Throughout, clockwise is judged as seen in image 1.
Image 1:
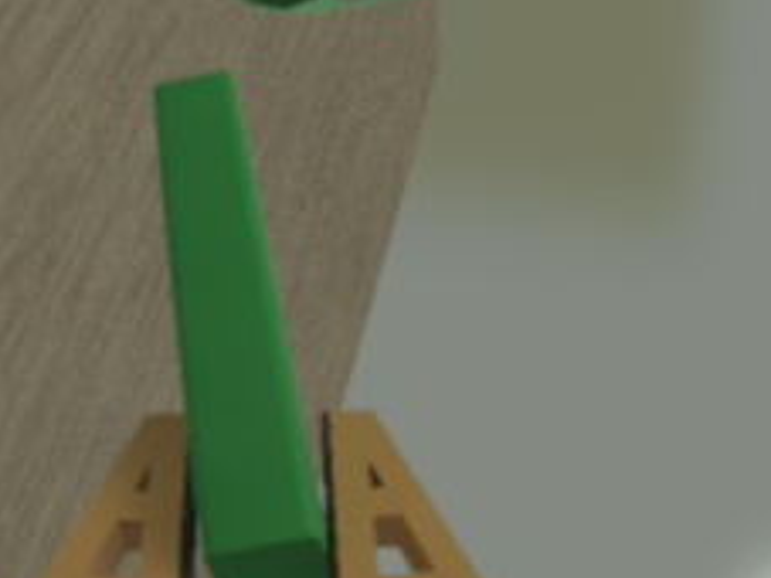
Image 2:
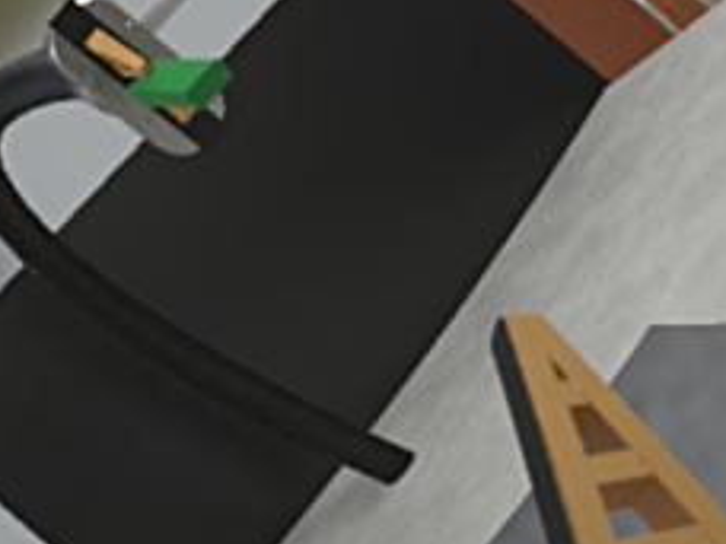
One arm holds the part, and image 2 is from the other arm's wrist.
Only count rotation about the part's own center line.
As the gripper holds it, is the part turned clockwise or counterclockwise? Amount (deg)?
7 degrees counterclockwise
